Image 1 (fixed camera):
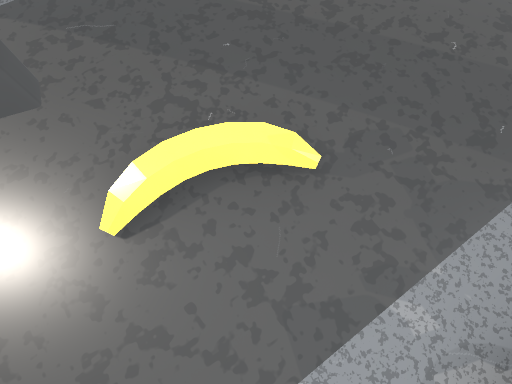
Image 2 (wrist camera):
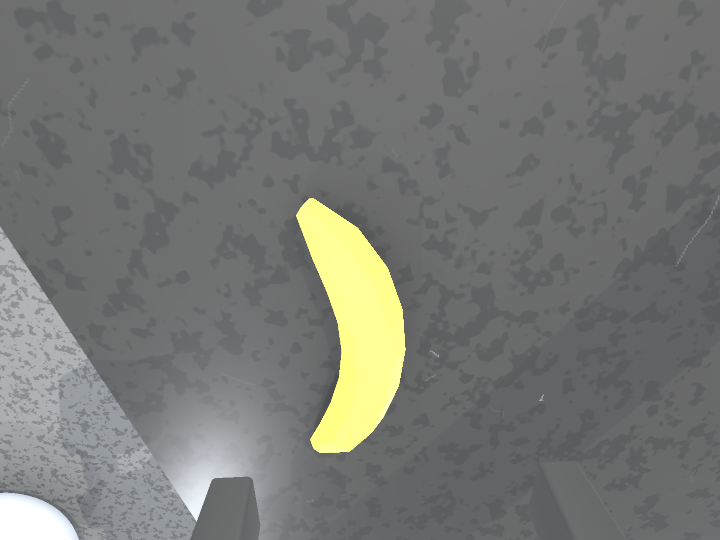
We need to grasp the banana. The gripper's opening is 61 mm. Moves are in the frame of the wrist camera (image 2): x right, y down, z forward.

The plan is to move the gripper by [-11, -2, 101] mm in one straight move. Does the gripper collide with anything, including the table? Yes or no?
No

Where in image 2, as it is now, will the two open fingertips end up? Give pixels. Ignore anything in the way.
[282, 384] and [424, 379]

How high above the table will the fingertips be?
29 mm

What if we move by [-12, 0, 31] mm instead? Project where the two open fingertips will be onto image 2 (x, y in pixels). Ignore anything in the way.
[236, 450] and [451, 440]

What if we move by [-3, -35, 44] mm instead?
[279, 321] and [473, 314]

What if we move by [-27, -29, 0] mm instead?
[135, 370] and [413, 358]

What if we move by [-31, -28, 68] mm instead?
[212, 332] and [381, 326]
